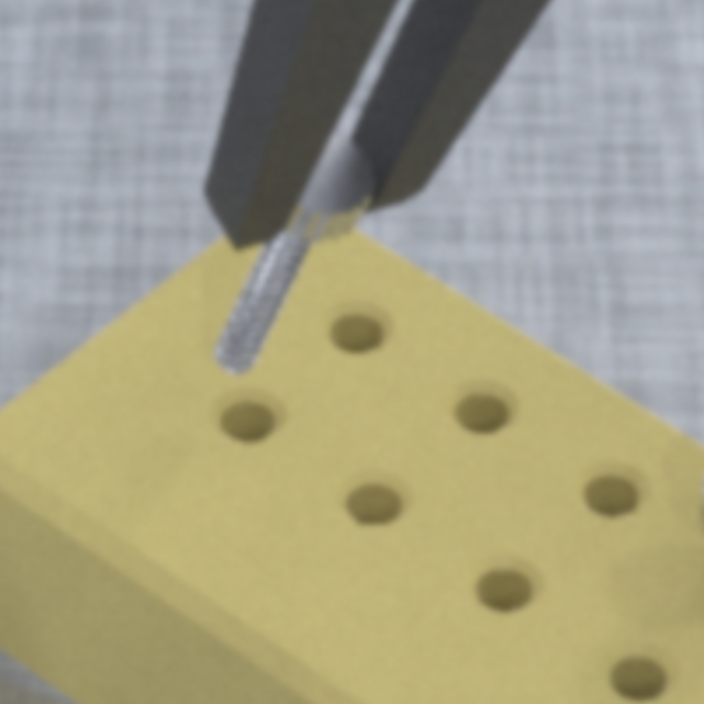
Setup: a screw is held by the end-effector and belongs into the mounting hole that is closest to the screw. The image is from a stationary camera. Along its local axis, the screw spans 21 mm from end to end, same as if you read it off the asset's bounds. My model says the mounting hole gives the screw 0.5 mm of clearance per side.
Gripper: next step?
Swing the screw's top 15° left and 8° to the far side, pivoting on its tip. Move the screw 1.1 mm right and 1.6 mm to the near side. Then guide it straight in.
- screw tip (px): [233, 358]
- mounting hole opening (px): [248, 415]
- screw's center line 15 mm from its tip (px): [295, 228]
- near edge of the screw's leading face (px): [232, 375]
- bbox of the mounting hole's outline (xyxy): [220, 394, 276, 435]
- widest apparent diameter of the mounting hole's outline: 57 px
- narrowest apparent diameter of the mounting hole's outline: 41 px
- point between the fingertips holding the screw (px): [306, 206]
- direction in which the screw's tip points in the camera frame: [-0.28, 0.49, 0.82]
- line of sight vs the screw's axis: 39°
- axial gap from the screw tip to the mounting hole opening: 4.0 mm
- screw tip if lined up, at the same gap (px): [248, 374]
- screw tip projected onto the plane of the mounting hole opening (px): [233, 398]
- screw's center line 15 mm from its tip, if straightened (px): [234, 200]
